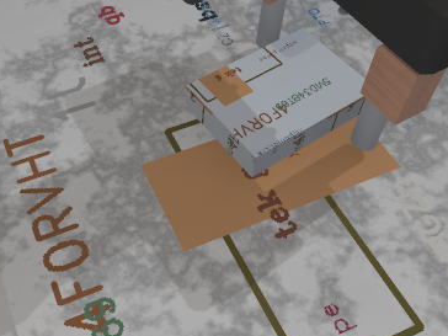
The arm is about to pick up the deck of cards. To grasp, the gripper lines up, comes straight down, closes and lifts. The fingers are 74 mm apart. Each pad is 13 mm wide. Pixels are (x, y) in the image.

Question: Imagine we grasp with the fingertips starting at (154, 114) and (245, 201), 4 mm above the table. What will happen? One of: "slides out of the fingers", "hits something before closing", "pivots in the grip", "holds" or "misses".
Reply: misses
